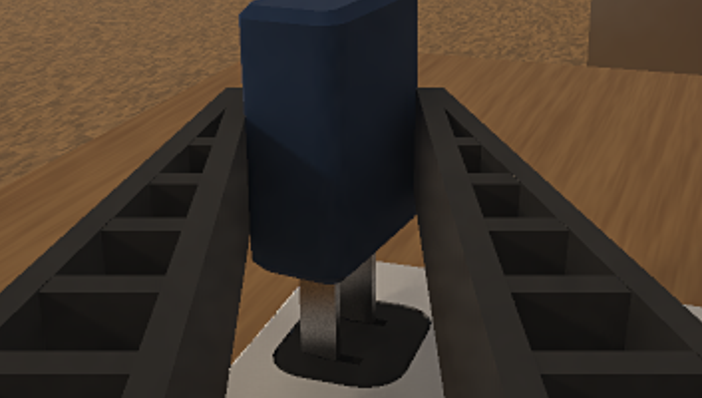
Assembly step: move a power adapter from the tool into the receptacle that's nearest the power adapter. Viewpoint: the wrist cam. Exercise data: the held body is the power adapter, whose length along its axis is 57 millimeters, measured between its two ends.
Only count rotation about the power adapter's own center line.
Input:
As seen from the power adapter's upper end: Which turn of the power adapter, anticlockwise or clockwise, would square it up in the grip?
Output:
Anticlockwise
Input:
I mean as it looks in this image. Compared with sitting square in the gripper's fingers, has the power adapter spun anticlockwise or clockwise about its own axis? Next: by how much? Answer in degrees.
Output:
28° clockwise
